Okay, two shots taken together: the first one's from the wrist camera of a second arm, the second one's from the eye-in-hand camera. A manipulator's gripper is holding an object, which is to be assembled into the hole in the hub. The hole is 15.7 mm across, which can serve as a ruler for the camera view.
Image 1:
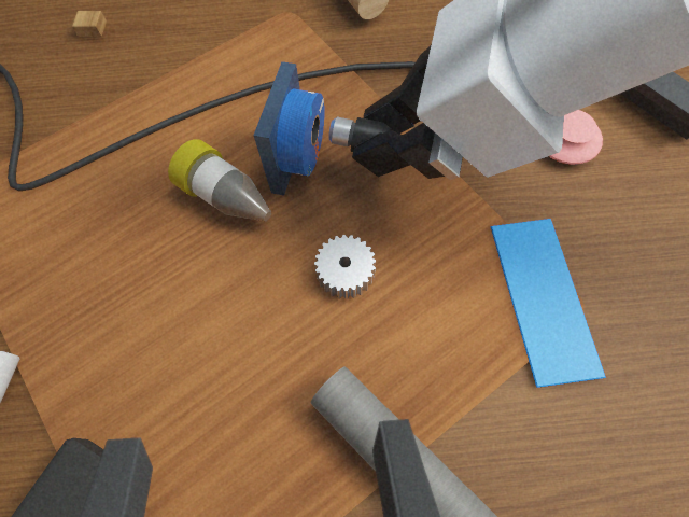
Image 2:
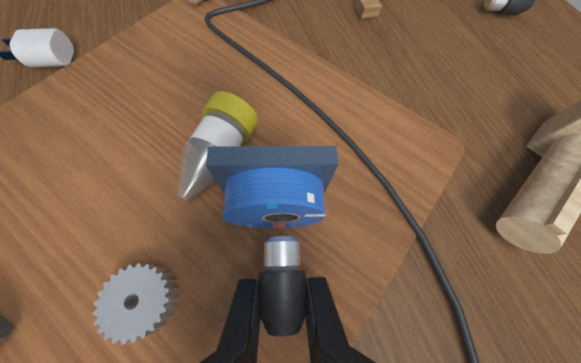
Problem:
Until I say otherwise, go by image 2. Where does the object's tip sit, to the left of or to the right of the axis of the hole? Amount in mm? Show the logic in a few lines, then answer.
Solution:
Tip at (281, 237), hole at (281, 218)
Gap along the axis ≈ 9.6 mm
Pushed straight in, it lands at (281, 216)
Its miss has a component of 0.1 px to the left
Scale that way ≈ 2.16 px/mm
Offset = 0.1 / 2.16 = 0.0 mm
So: 0.0 mm

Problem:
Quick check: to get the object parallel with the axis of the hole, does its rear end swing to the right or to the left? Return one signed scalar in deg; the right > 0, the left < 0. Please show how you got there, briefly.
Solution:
Tip at (281, 237)
30 mm back along its center line: (283, 314)
If it were straight, that would be at (282, 314)
The difference has a component of 0.7 px to the right
At about 2.52 px/mm, that's 0.7 / 2.52 = 0.3 mm
Its rear end leans asin(0.3 / 30) = 1° that way, so its tip points to the left
So: -1

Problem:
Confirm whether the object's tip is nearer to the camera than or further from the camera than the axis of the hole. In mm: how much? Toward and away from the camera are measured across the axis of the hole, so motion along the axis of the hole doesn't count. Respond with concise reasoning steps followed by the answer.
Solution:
Image 2: tip at (281, 237), hole at (281, 218)
Image 1: tip at (330, 129), hole at (315, 130)
Let g be the gap along the axis, d the offset away from image 2's camera, and s the offset to the right in image 2
s ≈ 0.0 mm
In image 2 it looks 8.5 mm out along the axis: 0.97 g + 0.24 d = 8.5
In image 1 it looks -2.1 mm across the axis (down is positive): 0.61 d - 0.79 s = -2.1
Solving: g = 9.6 mm, d = -3.4 mm
So: Nearer, 3.4 mm
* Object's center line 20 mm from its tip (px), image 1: (364, 136)
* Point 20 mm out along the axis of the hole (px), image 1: (348, 136)
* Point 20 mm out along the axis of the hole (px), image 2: (281, 263)
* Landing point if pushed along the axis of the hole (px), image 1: (314, 126)

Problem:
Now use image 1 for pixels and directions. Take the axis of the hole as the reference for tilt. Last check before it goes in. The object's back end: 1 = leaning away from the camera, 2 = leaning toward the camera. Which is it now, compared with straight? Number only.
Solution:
1

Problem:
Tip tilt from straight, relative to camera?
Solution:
3° toward the camera.
